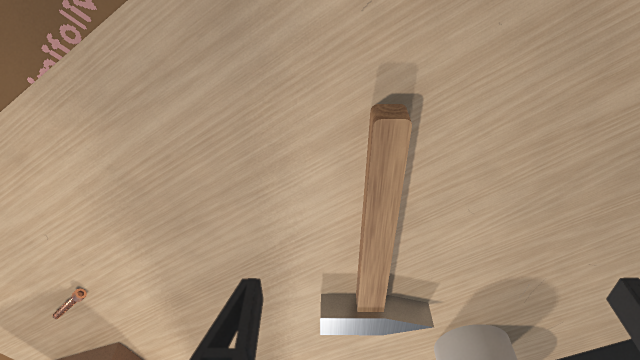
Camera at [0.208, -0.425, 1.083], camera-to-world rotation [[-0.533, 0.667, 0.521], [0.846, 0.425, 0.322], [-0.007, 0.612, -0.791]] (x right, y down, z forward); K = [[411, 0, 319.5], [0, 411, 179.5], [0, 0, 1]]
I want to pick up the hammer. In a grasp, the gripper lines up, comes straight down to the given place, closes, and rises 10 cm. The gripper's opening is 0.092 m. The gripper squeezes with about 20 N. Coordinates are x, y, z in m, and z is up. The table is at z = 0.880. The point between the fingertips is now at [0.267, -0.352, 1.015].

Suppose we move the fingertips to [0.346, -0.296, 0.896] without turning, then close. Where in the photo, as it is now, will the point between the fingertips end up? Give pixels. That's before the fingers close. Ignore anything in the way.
[378, 231]

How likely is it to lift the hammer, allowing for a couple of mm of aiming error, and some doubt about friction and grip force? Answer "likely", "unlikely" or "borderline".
borderline

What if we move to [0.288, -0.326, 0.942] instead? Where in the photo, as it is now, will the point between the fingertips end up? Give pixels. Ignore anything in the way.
[414, 200]

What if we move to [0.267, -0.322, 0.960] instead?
[464, 200]

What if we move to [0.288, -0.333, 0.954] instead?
[405, 211]

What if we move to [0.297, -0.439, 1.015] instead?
[67, 230]
